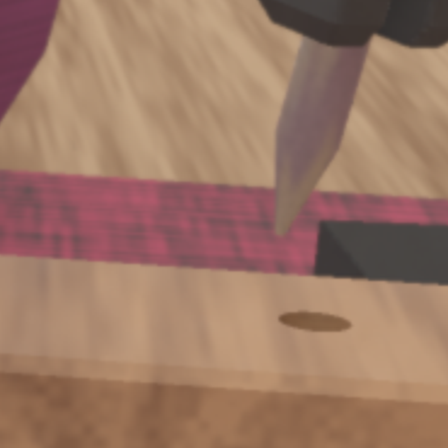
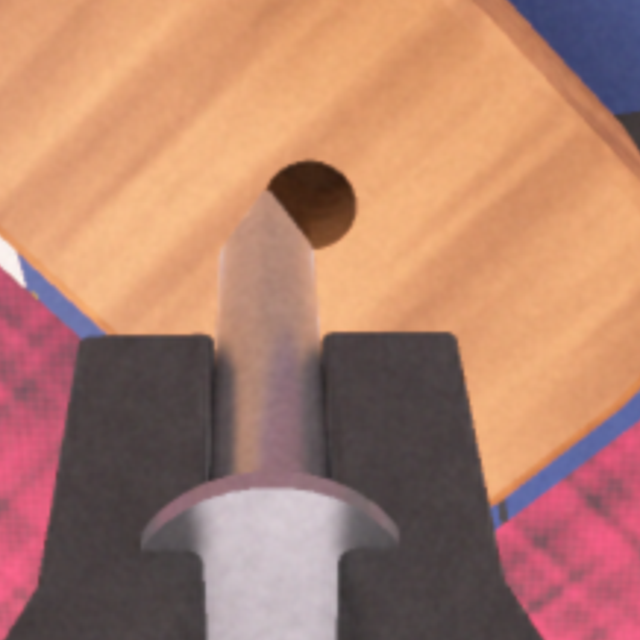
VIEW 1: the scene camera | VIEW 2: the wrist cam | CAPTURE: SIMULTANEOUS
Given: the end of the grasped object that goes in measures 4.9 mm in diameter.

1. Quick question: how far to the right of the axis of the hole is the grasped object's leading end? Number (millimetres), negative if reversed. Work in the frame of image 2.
-2.5

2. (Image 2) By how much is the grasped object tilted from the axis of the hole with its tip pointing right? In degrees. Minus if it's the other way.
-7

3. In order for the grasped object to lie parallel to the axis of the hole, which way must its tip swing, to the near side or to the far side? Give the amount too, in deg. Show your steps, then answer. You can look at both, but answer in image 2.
Tip at (266, 196)
30 mm back along its center line: (270, 557)
If it were straight, that would be at (194, 463)
The difference has a component of 80.8 px to the far side
At about 22.63 px/mm, that's 80.8 / 22.63 = 3.6 mm
Its tail end leans asin(3.6 / 30) = 7° that way, so its tip points to the near side
So: 7° to the far side

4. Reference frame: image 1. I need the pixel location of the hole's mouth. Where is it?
(315, 321)

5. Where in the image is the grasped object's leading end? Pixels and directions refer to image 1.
(279, 234)

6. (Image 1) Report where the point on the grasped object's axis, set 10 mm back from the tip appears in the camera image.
(316, 106)

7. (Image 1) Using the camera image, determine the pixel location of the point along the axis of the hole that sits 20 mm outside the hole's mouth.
(345, 57)

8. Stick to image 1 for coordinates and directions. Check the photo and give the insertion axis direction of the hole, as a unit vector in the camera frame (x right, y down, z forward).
[-0.05, 0.94, 0.35]

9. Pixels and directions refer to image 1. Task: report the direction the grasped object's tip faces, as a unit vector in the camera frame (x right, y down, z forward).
[-0.21, 0.90, 0.38]

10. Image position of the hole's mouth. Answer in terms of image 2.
(309, 205)

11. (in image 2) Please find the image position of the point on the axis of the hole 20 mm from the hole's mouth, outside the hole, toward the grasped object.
(282, 348)

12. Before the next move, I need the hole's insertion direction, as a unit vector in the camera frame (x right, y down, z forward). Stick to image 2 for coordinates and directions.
[0.08, -0.45, 0.89]

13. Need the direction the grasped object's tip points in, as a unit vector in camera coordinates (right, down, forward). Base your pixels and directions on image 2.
[-0.02, -0.57, 0.82]

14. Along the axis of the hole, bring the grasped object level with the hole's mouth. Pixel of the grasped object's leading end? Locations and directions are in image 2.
(275, 160)

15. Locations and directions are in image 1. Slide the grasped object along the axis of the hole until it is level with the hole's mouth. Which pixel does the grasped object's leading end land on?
(270, 316)

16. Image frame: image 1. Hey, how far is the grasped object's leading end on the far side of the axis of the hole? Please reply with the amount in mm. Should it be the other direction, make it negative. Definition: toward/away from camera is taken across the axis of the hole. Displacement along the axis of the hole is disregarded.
0.1
